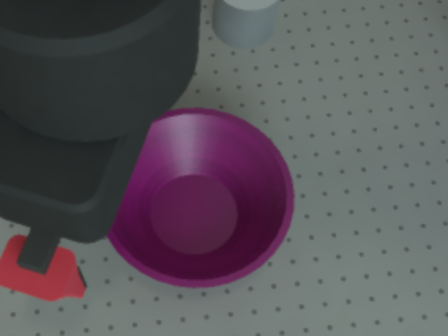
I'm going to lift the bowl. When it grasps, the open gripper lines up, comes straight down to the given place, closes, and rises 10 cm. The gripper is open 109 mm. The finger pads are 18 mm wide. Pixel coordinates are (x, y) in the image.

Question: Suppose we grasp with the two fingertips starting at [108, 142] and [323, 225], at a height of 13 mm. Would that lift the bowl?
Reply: Yes.
